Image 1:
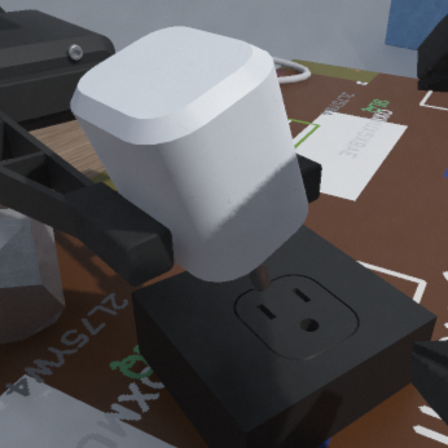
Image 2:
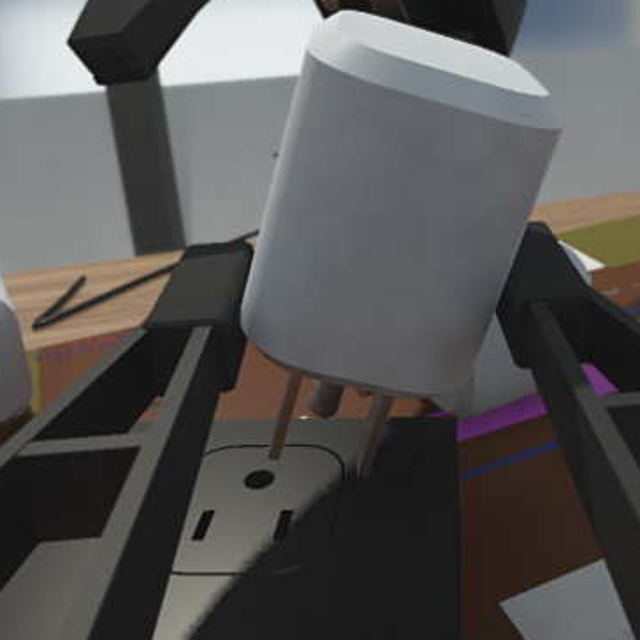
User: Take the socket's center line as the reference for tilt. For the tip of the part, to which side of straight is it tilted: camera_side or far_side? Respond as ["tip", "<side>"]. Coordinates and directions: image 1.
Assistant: ["tip", "far_side"]
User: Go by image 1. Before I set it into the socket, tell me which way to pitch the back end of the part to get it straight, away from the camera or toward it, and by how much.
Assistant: Away from the camera by 13°
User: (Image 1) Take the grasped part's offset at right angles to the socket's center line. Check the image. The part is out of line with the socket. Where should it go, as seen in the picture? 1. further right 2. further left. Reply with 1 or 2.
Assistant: 1
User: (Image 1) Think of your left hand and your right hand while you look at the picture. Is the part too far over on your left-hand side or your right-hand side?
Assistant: It's too far over on the left-hand side.
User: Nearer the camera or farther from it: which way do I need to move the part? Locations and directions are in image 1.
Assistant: Farther from it.
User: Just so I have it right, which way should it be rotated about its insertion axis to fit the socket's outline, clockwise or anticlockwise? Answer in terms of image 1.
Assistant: Clockwise
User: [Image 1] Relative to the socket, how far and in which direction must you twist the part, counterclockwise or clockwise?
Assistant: Twist it 7° clockwise.
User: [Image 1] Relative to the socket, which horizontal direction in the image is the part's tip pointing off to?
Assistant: Right
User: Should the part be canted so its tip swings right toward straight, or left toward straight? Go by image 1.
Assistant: Left
